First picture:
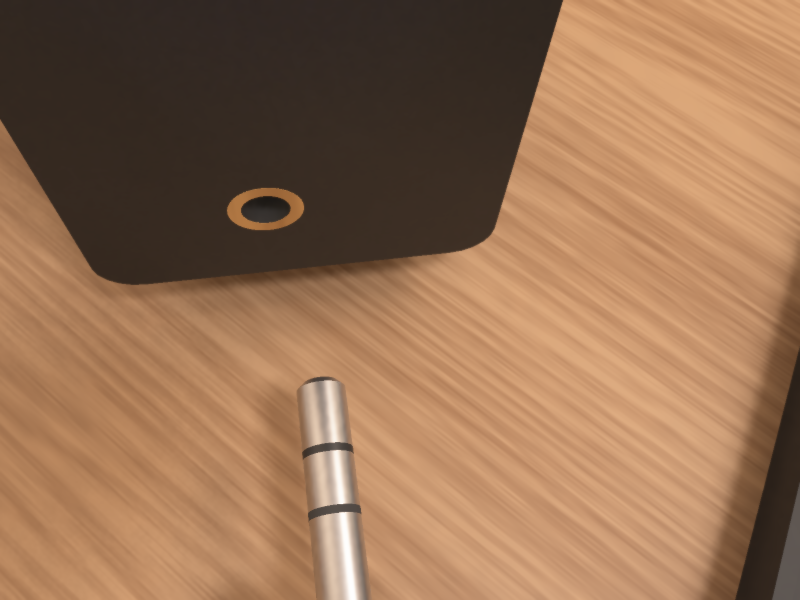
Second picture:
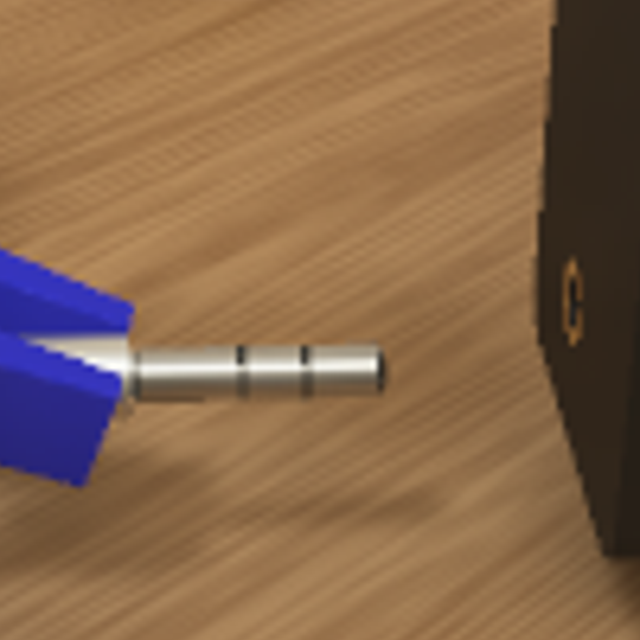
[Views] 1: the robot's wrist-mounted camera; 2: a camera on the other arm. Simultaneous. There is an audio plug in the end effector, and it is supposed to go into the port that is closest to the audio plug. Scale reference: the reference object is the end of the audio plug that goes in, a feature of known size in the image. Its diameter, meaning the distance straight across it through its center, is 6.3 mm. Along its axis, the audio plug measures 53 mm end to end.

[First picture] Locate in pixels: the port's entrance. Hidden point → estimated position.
[265, 209]

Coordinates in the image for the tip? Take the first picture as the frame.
[320, 382]

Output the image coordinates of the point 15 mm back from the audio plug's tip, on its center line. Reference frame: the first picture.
[332, 497]

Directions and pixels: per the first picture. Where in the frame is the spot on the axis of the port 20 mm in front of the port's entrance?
[277, 345]

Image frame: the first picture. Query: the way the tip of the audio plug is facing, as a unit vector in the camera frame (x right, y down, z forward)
[-0.15, -0.89, 0.43]

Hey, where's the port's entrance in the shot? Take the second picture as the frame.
[573, 303]

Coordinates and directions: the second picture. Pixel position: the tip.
[384, 370]

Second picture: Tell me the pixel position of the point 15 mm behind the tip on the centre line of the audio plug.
[258, 373]

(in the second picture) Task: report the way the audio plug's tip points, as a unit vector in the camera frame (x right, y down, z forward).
[0.98, -0.06, 0.17]

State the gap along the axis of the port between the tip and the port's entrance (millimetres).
23.4

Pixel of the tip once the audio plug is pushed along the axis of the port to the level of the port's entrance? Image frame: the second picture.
[575, 365]

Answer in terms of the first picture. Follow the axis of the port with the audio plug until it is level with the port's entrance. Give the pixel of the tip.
[303, 228]

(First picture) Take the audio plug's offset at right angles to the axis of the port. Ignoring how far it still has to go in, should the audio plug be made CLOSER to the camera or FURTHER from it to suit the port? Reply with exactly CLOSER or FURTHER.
CLOSER

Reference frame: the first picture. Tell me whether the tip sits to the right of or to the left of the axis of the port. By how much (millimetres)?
4.8 mm right
